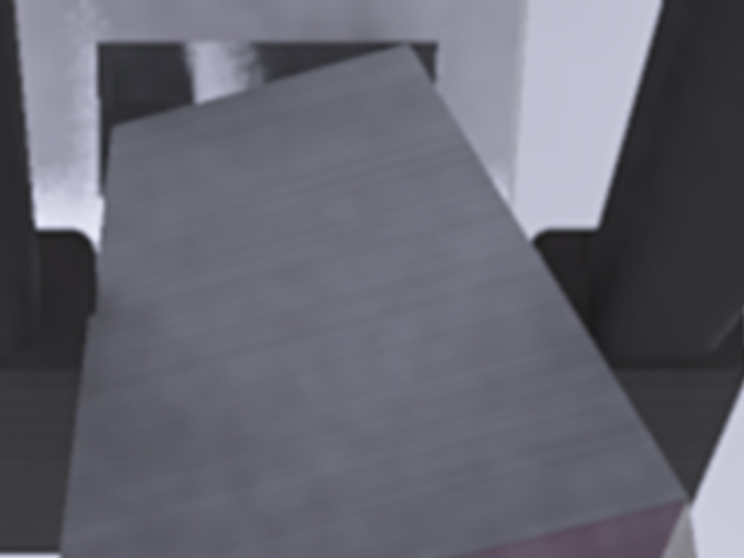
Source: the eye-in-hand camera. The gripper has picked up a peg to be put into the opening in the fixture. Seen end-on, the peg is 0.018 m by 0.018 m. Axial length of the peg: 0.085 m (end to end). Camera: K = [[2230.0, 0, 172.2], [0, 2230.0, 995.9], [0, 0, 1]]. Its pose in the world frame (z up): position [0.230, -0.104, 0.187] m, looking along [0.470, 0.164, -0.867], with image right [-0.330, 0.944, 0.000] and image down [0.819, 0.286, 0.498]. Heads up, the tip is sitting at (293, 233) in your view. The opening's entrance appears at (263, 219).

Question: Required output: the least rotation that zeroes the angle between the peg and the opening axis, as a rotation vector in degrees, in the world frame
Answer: [0, -1, 0]

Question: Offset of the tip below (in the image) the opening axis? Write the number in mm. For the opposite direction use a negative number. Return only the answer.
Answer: 0

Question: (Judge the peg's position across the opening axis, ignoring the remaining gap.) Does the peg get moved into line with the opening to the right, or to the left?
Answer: left

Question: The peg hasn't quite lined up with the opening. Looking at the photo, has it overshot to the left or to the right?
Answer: It has overshot to the right.

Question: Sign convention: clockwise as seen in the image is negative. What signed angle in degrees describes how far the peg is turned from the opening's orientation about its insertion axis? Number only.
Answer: 14.9

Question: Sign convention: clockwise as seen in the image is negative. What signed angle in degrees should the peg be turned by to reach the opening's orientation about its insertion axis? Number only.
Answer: -14.9

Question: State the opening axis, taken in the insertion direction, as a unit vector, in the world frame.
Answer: [0.00, 0.00, -1.00]

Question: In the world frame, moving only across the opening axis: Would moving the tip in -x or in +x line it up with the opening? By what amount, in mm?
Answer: 0 mm

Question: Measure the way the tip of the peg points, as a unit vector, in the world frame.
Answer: [-0.02, -0.01, -1.00]

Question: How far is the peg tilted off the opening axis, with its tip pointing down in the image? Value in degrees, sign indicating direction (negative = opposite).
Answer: -1.1

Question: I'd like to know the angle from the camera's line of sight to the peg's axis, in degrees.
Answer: 12.4°

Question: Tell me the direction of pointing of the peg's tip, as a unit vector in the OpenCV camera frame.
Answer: [0.00, -0.51, 0.86]

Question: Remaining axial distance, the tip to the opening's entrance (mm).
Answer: Hard to tell from nearly end-on: probably 0 to 7 mm. A side view would settle it.

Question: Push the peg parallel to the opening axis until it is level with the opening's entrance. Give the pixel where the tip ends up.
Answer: (291, 226)

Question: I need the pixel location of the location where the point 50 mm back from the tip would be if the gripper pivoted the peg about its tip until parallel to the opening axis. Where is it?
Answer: (348, 470)
